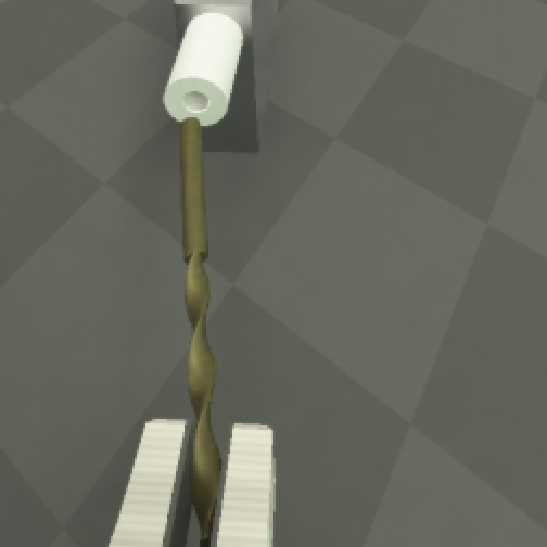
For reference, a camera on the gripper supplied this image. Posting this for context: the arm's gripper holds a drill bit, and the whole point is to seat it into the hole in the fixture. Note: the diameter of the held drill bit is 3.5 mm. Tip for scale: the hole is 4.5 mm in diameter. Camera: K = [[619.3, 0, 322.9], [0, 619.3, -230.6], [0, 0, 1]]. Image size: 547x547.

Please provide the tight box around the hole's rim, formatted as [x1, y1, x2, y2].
[183, 92, 208, 111]

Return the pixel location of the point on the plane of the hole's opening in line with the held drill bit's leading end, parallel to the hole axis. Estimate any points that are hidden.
[195, 102]

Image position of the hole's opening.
[195, 102]

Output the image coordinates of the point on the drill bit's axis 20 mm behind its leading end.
[195, 243]

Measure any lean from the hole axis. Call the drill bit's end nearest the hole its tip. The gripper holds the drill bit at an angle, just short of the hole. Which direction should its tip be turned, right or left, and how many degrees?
Right, 16 degrees

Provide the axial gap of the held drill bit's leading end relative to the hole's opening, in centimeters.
0.4

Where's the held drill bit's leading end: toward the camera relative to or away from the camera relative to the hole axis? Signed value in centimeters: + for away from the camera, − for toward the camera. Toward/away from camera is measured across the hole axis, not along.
0.0

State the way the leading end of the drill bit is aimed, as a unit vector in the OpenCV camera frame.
[-0.24, -0.33, 0.91]

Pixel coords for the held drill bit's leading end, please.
[189, 123]
